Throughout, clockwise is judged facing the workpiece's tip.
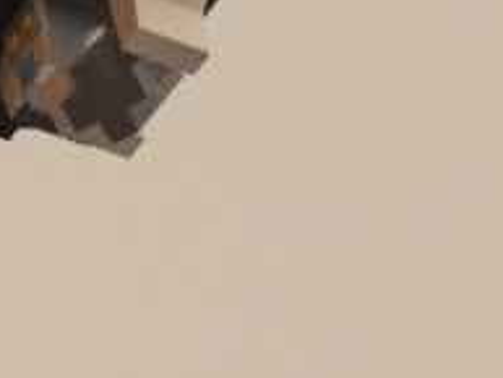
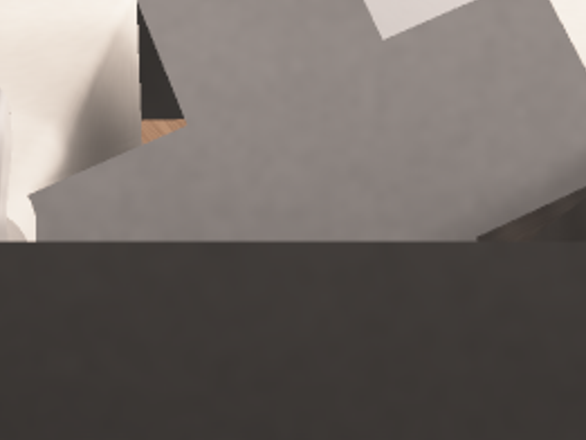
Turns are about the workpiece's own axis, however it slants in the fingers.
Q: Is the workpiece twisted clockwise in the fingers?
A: Yes
